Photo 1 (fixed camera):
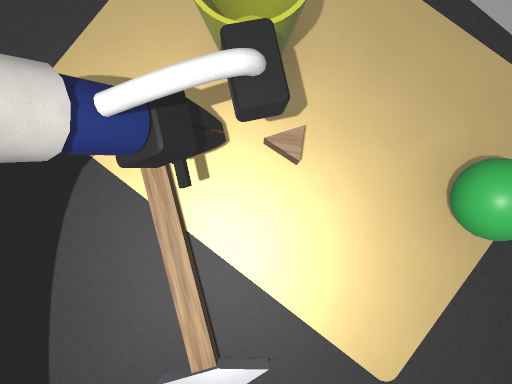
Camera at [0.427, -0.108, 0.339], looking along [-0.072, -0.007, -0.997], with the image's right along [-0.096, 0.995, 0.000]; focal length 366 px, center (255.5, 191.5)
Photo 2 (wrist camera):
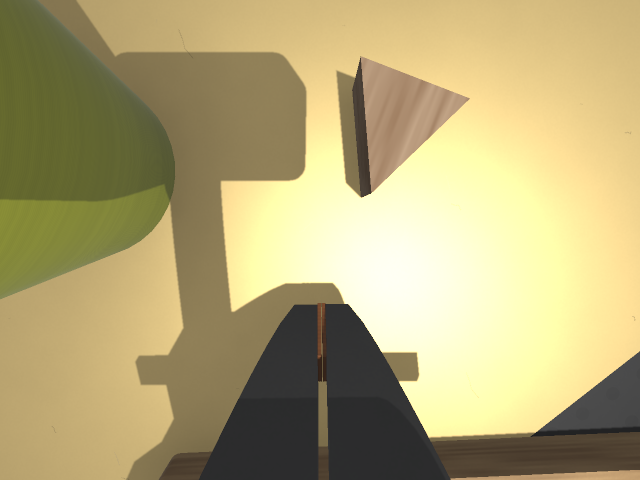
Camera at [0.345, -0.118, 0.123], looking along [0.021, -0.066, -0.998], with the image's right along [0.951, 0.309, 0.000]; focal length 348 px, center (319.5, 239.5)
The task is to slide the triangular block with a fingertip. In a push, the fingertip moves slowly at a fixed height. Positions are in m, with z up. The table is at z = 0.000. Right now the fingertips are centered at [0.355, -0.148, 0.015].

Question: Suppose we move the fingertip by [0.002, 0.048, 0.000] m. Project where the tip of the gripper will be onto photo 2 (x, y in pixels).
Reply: [375, 171]

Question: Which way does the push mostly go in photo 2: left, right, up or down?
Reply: up

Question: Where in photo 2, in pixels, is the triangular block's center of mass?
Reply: [391, 128]

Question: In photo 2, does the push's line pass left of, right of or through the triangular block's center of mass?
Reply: Through it

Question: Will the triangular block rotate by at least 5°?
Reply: No.

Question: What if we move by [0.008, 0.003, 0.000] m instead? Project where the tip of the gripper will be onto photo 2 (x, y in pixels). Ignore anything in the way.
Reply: [348, 314]

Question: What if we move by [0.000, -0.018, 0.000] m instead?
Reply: [304, 367]

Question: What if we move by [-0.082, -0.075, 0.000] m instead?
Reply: [11, 454]
